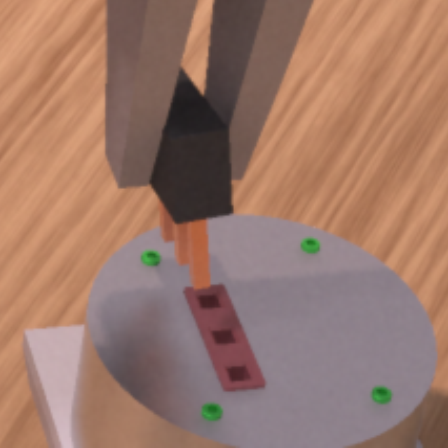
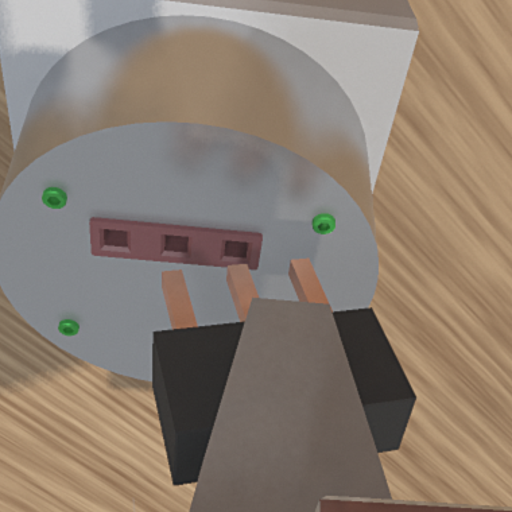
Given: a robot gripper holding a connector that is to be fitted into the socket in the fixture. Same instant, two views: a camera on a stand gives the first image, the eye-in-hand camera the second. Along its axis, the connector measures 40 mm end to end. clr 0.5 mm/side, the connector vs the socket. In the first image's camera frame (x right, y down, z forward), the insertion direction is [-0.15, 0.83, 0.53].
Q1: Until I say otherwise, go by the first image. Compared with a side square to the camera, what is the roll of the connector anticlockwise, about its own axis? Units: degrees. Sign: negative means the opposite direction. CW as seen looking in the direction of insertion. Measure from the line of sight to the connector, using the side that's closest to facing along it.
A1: 15
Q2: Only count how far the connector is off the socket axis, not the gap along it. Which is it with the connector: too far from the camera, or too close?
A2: Too far from the camera, 7.9 mm.
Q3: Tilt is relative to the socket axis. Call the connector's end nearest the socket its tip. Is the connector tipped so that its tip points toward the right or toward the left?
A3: Its tip points toward the right.
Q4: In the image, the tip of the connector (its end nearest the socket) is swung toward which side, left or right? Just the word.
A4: right
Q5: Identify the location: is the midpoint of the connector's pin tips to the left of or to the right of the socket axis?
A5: left
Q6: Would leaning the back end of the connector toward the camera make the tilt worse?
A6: No
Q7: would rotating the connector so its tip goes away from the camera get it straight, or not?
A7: yes
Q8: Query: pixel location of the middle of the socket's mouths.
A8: (224, 334)
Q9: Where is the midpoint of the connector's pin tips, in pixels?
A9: (185, 260)
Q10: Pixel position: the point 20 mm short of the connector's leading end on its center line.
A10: (180, 180)
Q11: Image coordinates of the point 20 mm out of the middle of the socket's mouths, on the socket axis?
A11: (237, 266)
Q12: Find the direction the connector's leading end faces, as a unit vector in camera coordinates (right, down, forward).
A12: [0.04, 0.93, 0.35]
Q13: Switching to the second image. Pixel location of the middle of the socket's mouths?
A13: (176, 246)
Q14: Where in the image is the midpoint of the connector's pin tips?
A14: (236, 272)
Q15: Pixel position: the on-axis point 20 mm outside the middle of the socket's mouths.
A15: (167, 324)
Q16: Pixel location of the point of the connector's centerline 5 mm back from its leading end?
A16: (242, 290)
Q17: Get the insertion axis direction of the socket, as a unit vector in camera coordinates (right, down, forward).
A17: [0.00, -0.77, 0.64]
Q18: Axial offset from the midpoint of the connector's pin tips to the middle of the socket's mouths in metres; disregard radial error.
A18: 0.0124 m
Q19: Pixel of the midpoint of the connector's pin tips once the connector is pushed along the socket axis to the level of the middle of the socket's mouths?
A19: (238, 224)
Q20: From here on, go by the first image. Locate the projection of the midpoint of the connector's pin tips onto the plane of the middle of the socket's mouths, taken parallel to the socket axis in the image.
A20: (177, 302)
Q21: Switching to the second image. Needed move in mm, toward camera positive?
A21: -7.6 mm
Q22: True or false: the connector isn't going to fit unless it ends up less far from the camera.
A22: False
